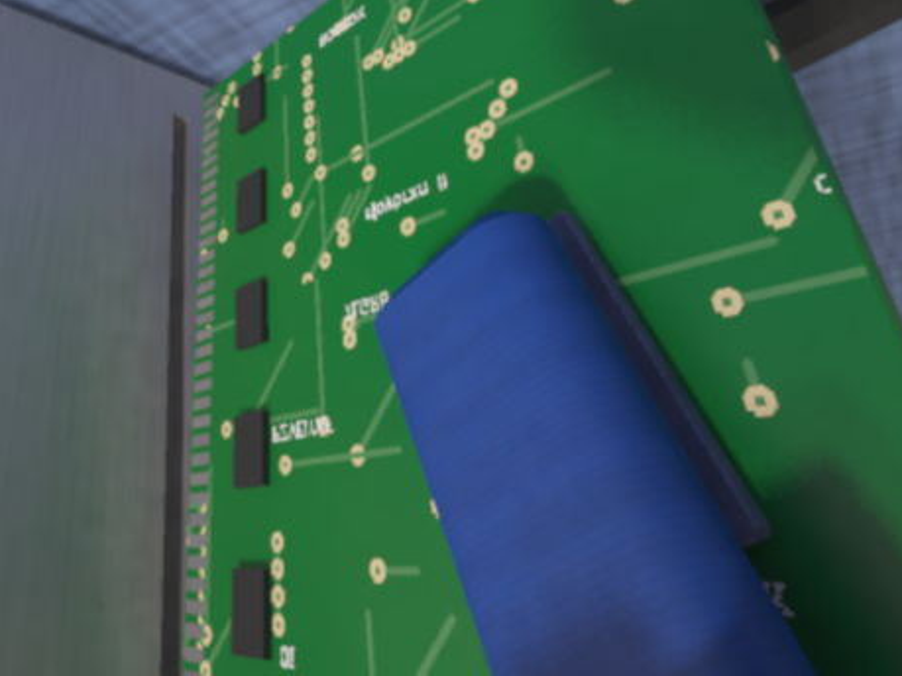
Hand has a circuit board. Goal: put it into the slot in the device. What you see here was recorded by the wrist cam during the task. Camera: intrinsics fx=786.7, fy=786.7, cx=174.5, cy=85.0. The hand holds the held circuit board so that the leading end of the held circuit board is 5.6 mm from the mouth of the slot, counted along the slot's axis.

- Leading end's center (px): (197, 396)
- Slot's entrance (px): (176, 391)
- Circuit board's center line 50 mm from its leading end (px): (567, 296)
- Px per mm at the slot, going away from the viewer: 6.5
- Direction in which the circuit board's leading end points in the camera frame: [-0.53, 0.44, 0.73]
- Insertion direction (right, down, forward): [-0.52, 0.52, 0.67]
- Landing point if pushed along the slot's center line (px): (173, 407)
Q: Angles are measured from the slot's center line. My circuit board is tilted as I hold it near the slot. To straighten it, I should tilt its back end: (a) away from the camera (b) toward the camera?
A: a
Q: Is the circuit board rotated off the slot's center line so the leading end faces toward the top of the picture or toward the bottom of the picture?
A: Up
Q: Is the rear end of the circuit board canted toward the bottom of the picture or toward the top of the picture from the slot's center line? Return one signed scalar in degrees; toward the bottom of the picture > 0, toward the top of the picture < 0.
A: 6
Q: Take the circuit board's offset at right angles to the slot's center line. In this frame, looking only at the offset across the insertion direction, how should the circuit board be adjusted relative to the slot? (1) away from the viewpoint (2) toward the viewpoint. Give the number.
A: 1
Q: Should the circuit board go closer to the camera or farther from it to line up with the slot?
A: Farther
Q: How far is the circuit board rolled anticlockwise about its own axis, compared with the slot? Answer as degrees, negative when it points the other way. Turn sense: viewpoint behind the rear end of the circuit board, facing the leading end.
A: 1
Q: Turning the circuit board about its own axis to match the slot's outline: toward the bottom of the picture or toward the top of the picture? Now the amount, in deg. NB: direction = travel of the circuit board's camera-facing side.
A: Up, 1°
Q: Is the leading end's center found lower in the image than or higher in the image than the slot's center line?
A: Lower
